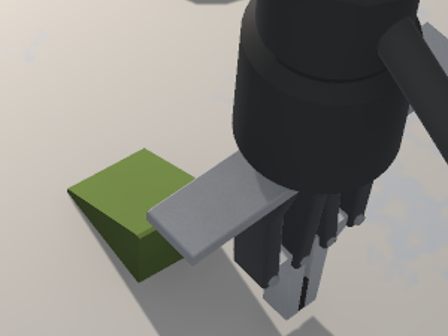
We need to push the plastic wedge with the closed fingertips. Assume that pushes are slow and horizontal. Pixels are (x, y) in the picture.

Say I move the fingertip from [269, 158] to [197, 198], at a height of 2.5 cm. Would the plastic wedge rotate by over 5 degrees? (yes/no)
yes
